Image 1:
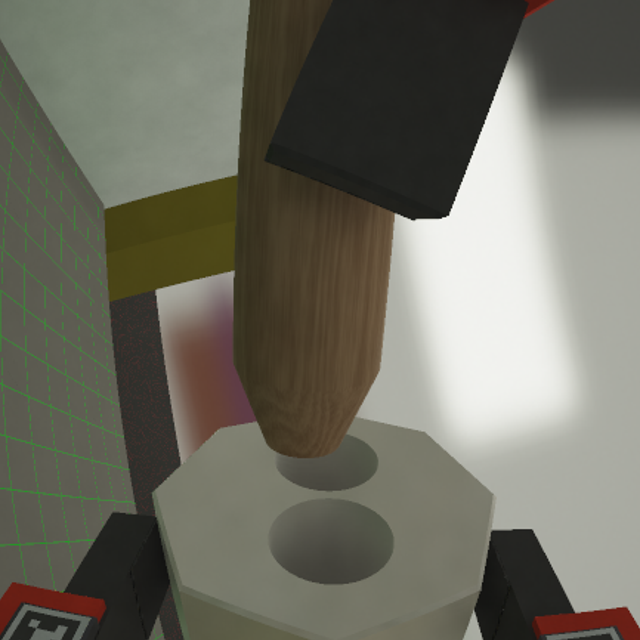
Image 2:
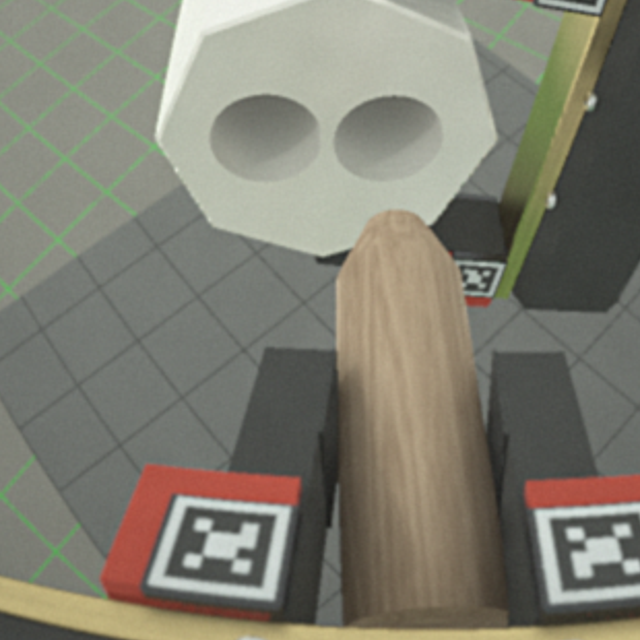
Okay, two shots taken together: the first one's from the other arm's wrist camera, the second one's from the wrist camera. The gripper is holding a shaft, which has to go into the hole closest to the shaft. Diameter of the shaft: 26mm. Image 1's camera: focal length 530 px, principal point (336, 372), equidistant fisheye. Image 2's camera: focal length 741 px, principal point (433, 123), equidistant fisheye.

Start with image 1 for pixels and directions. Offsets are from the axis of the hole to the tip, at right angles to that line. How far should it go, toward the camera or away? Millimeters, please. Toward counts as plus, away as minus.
+0.8 mm
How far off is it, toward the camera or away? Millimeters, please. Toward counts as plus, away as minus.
-0.8 mm
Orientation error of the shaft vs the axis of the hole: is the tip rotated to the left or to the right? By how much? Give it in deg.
Left, 1°
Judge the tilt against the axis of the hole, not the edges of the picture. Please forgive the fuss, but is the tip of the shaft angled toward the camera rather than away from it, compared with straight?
Yes
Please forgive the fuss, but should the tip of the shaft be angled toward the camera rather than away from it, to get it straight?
No
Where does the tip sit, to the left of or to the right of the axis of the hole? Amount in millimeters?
Left, 6.5 mm
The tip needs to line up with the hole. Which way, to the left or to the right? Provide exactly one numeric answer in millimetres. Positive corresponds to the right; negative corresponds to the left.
6.5
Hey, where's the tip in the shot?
(302, 439)
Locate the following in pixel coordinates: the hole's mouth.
(331, 537)
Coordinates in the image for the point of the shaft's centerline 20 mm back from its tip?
(308, 337)
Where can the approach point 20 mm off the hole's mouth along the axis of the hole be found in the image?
(336, 462)
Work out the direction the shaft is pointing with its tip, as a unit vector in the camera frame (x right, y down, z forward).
[-0.07, 0.93, 0.35]
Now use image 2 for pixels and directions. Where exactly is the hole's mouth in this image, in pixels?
(388, 140)
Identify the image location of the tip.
(395, 232)
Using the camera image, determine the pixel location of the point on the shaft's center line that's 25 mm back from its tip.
(402, 320)
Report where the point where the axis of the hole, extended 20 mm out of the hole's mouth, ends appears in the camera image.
(400, 197)
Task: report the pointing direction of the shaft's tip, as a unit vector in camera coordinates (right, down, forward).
[-0.09, -0.60, 0.80]
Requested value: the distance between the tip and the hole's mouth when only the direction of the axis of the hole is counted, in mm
24.4 mm
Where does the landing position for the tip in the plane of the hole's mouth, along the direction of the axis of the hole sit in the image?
(381, 160)
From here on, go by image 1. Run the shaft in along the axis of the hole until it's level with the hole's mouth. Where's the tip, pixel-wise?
(301, 534)
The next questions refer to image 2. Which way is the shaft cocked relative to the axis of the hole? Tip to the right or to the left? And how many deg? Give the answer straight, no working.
Right, 5°
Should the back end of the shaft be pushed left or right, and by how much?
Right, 5°
